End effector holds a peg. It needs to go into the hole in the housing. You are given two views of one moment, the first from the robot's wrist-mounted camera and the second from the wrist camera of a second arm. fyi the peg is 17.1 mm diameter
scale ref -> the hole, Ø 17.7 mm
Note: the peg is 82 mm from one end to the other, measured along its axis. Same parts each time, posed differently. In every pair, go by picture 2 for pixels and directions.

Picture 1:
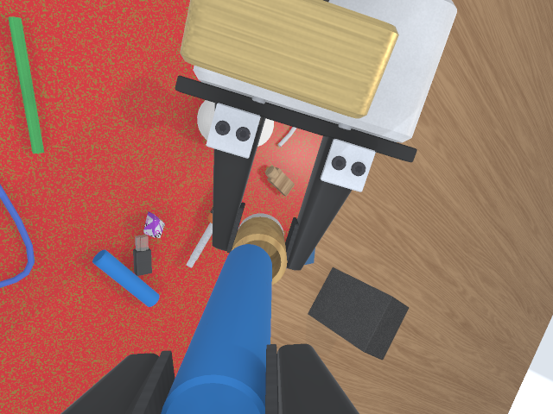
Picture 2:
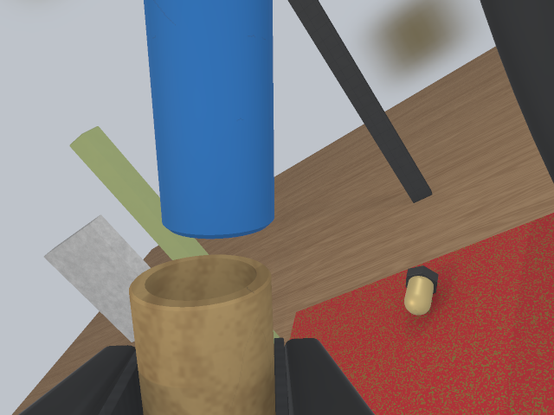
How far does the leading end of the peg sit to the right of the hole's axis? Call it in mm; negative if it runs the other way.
3
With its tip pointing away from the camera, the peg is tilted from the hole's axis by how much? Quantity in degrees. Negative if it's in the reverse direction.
2

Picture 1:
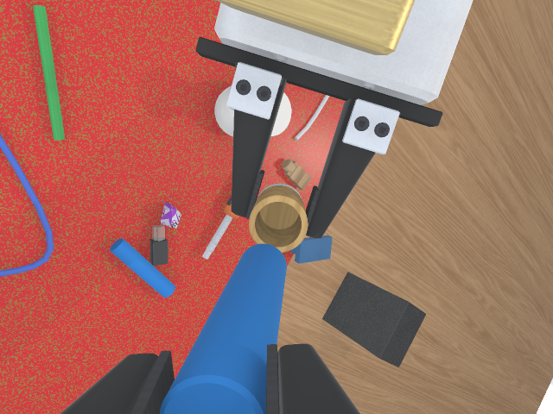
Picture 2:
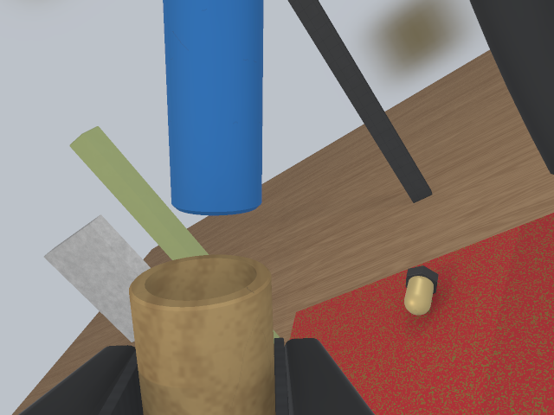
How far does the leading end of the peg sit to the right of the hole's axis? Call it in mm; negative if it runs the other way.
4
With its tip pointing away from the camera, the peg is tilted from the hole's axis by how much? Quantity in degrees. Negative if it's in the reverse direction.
1
